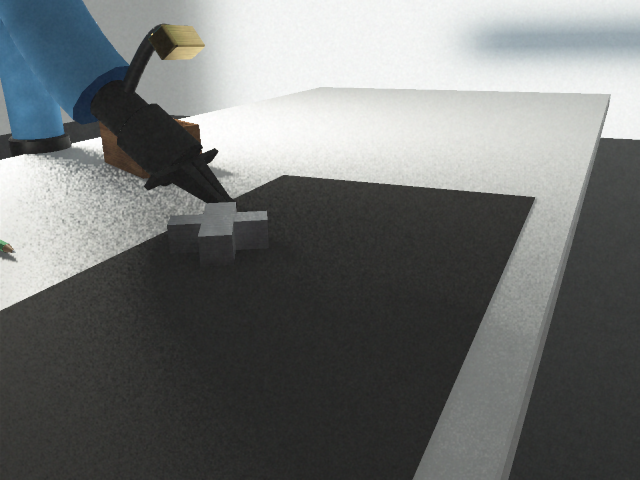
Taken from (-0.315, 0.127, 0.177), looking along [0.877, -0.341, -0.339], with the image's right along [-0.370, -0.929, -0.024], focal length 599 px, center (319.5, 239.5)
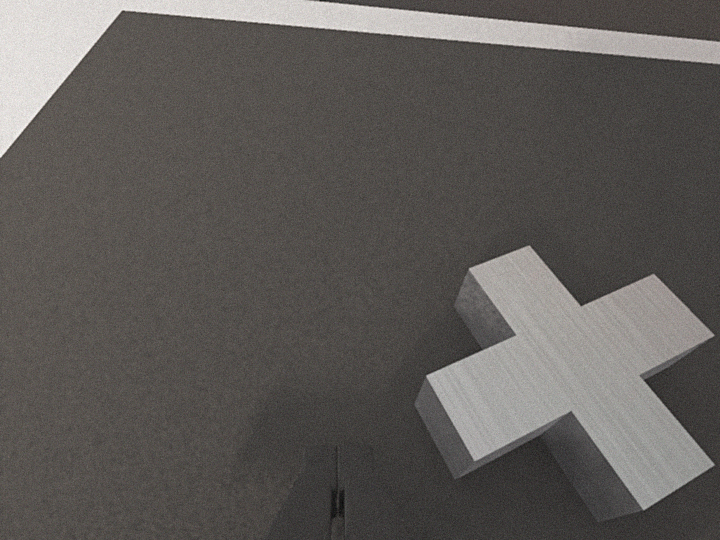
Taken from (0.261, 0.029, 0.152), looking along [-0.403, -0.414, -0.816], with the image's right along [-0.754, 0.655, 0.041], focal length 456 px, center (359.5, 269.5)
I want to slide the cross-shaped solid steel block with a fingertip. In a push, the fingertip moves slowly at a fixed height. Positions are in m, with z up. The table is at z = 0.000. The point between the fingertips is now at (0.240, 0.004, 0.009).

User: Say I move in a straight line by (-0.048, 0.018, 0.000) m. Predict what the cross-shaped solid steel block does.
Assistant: It slides along with almost no turn.
